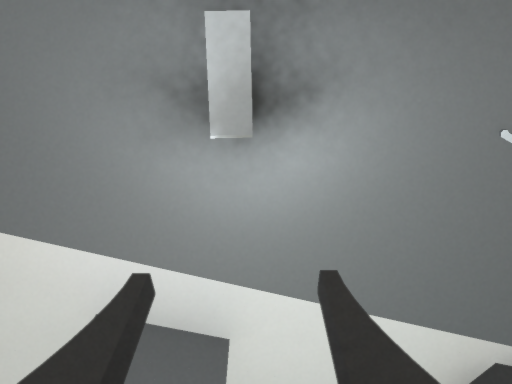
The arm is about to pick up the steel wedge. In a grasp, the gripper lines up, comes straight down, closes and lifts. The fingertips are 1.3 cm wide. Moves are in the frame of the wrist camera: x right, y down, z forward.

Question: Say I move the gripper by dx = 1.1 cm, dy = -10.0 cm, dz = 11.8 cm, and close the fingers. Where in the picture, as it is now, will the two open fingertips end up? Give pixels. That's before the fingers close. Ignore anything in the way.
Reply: (218, 113) and (301, 112)

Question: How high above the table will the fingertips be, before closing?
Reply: 1.1 cm

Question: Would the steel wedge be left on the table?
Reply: Yes.

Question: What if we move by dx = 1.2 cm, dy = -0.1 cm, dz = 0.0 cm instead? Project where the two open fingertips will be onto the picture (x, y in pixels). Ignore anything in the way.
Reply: (183, 279) and (349, 277)

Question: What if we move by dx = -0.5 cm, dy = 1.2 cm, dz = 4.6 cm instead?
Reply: (171, 278) and (291, 276)

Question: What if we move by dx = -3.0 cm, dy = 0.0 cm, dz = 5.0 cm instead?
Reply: (131, 255) and (247, 253)

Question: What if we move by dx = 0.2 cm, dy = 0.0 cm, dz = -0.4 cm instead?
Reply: (155, 286) and (326, 283)
